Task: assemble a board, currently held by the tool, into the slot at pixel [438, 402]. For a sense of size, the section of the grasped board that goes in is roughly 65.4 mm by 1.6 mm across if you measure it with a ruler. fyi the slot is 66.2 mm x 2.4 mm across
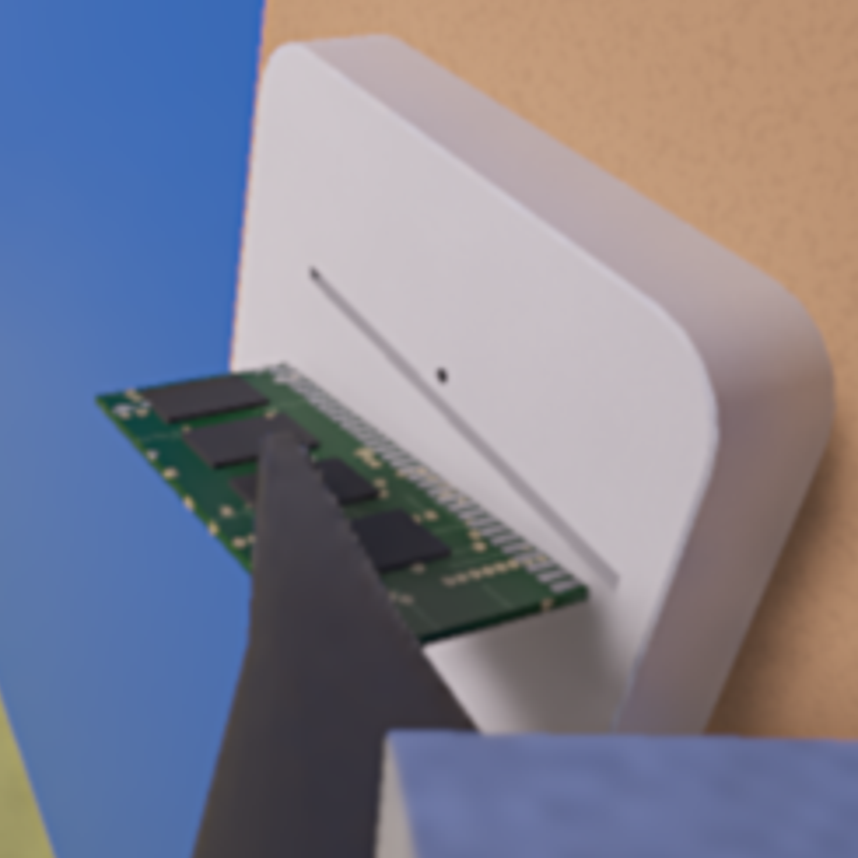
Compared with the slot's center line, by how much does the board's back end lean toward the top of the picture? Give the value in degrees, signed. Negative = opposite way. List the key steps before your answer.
Leading end at (412, 459)
30 mm back along its center line: (196, 506)
If it were straight, that would be at (195, 514)
The difference has a component of 7.6 px toward the top of the picture
At about 8.66 px/mm, that's 7.6 / 8.66 = 0.9 mm
Its back end leans asin(0.9 / 30) = 2° that way, so its leading end points toward the bottom of the picture
So: +2

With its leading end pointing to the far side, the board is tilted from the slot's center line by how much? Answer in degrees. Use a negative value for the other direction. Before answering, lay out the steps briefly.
Leading end at (412, 459)
30 mm back along its center line: (196, 506)
If it were straight, that would be at (195, 514)
The difference has a component of 2.4 px to the near side
At about 2.93 px/mm, that's 2.4 / 2.93 = 0.8 mm
Its back end leans asin(0.8 / 30) = 2° that way, so its leading end points to the far side
So: +2

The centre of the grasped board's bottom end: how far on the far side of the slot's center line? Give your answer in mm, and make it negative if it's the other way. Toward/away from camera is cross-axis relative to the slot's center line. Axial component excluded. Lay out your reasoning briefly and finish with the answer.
Leading end at (412, 459), slot at (438, 402)
Gap along the axis ≈ 1.9 mm
Pushed straight in, it lands at (424, 456)
Its miss has a component of 27.0 px to the far side
Scale that way ≈ 4.23 px/mm
Offset = 27.0 / 4.23 = 6.4 mm
So: +6.4

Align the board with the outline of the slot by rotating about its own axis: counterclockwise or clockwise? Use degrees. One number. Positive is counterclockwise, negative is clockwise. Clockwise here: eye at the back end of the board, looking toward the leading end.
-12

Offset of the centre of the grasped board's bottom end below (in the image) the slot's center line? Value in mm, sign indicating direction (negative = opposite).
+6.2

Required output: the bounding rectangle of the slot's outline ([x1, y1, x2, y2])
[310, 266, 617, 590]

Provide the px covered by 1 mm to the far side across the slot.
4.4
